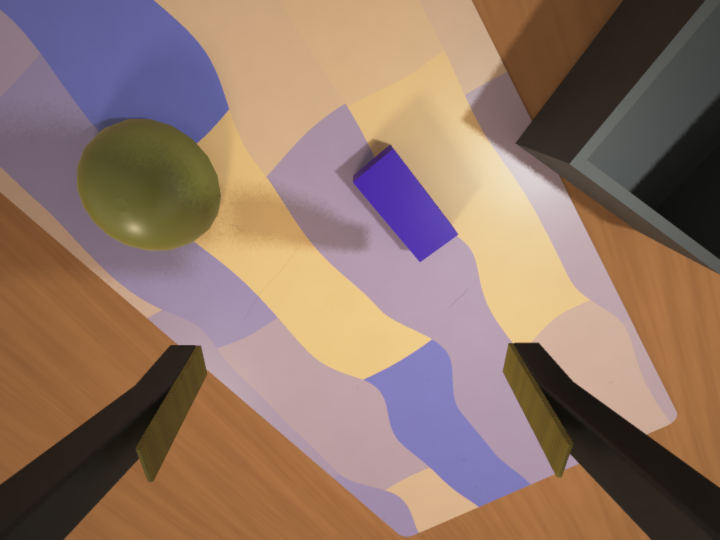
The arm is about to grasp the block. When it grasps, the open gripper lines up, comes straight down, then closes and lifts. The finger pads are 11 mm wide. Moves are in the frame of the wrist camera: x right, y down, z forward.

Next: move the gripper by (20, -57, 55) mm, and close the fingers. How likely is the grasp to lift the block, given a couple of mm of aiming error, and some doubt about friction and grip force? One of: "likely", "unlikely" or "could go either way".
likely
